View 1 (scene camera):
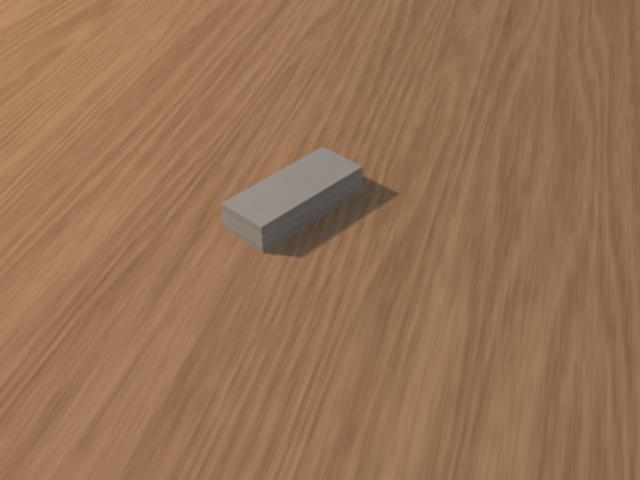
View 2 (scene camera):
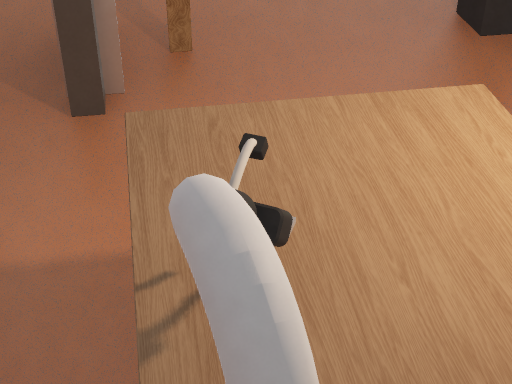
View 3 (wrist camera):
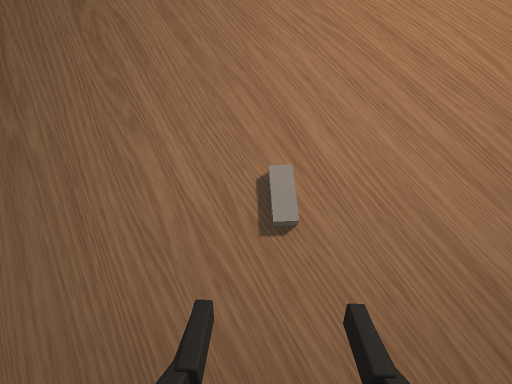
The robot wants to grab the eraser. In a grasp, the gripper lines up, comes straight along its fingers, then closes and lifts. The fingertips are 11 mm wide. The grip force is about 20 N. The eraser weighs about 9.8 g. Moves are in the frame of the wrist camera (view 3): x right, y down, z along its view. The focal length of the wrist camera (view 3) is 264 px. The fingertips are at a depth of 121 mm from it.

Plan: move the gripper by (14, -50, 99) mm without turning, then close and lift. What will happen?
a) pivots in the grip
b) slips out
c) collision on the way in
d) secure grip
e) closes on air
d

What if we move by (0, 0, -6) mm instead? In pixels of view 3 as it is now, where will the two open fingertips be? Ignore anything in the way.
(211, 316) and (349, 320)

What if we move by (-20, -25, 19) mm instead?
(181, 247) and (294, 249)

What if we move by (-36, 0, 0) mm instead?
(134, 310) and (264, 313)

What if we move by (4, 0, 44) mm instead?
(231, 278) and (327, 281)

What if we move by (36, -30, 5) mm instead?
(291, 243) and (416, 246)

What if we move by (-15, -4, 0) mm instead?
(180, 301) and (311, 305)

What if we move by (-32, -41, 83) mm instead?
(189, 209) and (266, 210)
